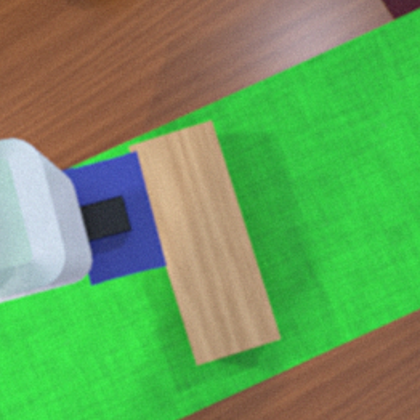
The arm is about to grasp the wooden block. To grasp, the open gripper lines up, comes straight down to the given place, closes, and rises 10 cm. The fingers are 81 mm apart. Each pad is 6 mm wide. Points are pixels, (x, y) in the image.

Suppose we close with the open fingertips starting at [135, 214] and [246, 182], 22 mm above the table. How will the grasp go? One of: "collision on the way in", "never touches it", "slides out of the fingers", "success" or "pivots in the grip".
success
